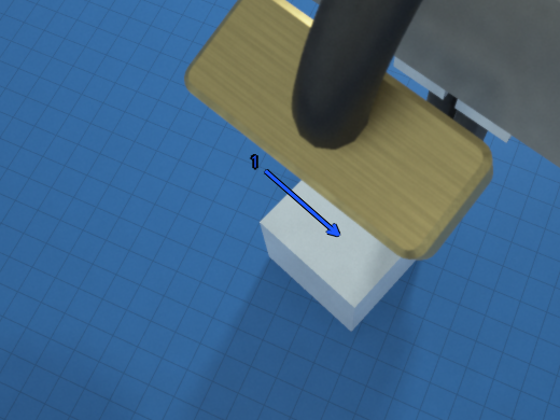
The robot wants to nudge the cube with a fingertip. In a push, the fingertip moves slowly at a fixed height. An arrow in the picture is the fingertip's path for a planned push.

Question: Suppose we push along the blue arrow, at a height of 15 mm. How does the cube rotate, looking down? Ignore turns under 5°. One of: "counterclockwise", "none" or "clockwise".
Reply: none
